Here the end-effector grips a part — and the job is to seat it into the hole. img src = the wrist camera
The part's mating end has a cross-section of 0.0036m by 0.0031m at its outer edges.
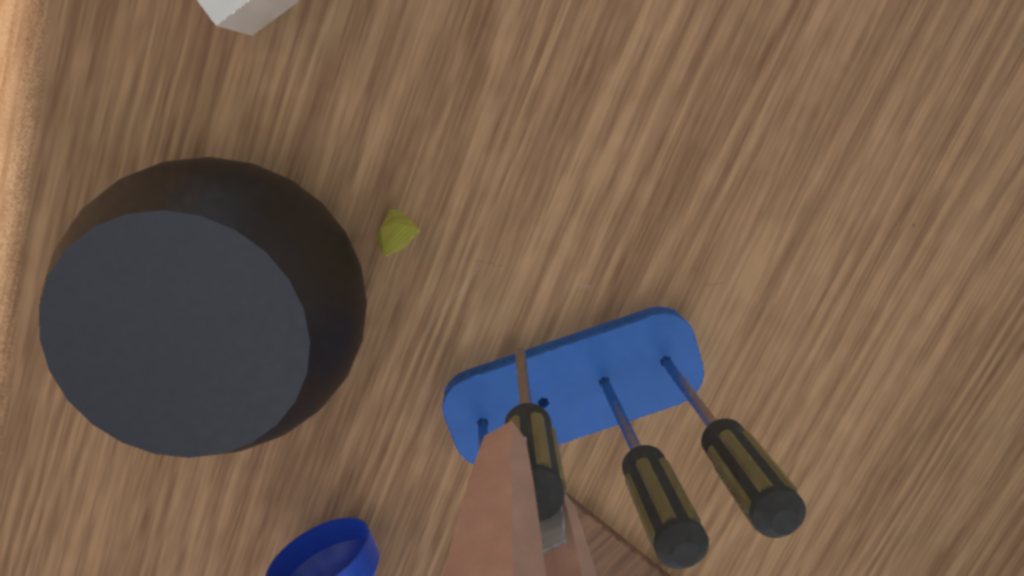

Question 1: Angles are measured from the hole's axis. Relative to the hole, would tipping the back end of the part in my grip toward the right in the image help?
Yes

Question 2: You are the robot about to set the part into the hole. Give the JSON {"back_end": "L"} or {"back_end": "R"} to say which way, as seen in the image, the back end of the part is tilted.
{"back_end": "L"}

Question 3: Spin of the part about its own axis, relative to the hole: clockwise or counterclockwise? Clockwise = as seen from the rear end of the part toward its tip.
Counterclockwise

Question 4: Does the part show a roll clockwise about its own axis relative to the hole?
No

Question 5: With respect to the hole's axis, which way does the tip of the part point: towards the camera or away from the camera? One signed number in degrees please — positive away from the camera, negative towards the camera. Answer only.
3.2

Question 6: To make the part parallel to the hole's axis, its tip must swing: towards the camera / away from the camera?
Towards

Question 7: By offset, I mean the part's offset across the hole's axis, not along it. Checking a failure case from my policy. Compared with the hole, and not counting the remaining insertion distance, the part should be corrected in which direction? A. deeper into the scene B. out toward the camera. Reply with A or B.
A

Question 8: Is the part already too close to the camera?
Yes
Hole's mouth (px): (543, 402)
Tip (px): (520, 351)
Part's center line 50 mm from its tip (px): (526, 408)
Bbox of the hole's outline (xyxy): [537, 397, 549, 407]
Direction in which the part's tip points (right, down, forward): [-0.02, -0.22, 0.97]
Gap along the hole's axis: 0.2 mm
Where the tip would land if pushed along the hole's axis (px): (520, 351)
